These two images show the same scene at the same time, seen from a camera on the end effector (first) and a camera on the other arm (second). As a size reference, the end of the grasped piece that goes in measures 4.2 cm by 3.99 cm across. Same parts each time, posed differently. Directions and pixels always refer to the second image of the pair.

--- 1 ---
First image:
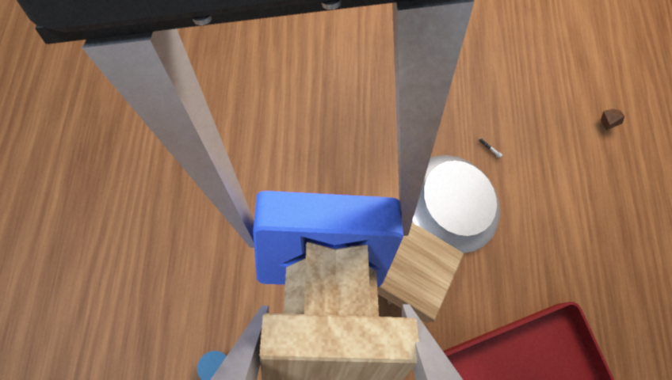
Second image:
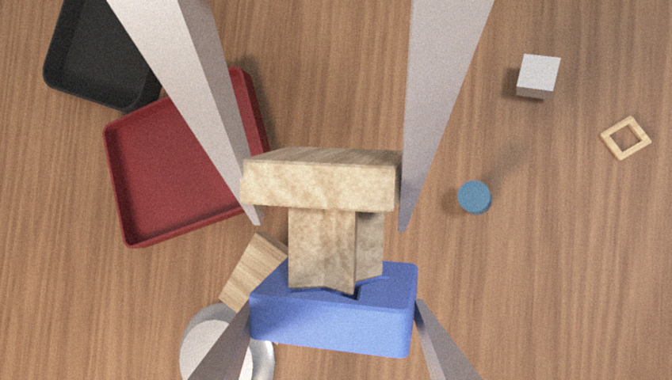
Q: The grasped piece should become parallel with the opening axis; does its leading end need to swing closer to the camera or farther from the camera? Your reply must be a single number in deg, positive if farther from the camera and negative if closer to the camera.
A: 0
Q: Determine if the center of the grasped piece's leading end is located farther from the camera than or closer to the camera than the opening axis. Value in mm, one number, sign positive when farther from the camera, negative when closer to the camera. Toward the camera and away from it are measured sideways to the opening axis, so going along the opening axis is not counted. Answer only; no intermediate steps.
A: +0.2
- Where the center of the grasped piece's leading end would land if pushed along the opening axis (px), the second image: (330,278)

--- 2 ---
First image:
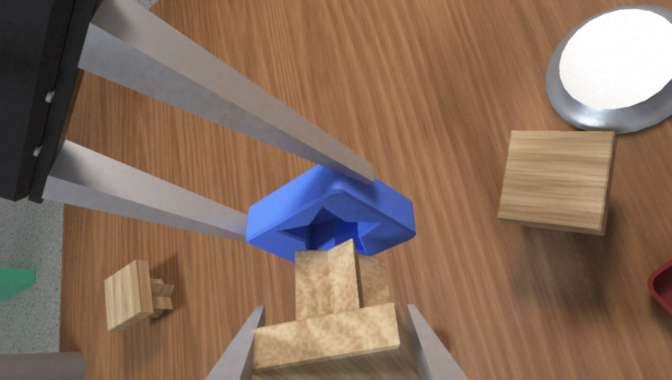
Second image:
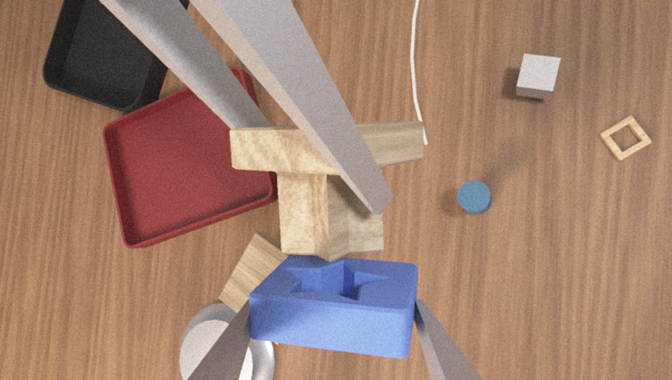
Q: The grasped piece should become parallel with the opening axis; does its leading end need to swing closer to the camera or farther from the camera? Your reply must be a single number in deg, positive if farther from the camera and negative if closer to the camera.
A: +2
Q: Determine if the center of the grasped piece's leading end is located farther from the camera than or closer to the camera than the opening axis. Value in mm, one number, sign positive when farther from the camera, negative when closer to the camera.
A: +2.7
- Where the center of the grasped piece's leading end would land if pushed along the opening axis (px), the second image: (332,276)
